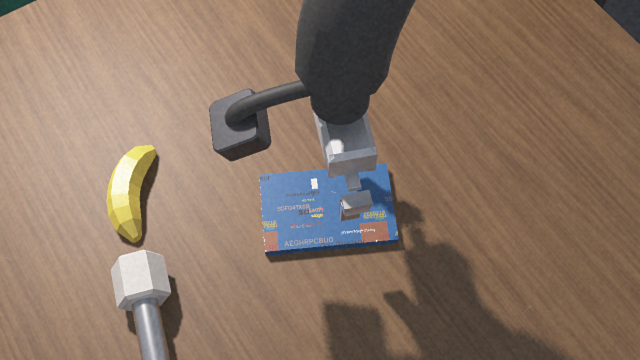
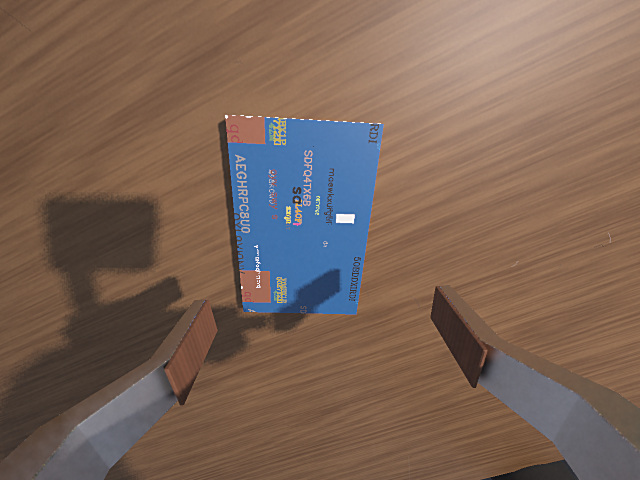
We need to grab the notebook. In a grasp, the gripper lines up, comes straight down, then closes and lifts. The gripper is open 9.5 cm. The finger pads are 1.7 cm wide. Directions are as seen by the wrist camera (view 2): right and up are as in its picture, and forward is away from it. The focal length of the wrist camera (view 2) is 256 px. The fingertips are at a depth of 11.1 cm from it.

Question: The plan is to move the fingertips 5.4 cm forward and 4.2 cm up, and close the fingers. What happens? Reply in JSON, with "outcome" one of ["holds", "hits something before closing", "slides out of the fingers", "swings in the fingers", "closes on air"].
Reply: {"outcome": "hits something before closing"}
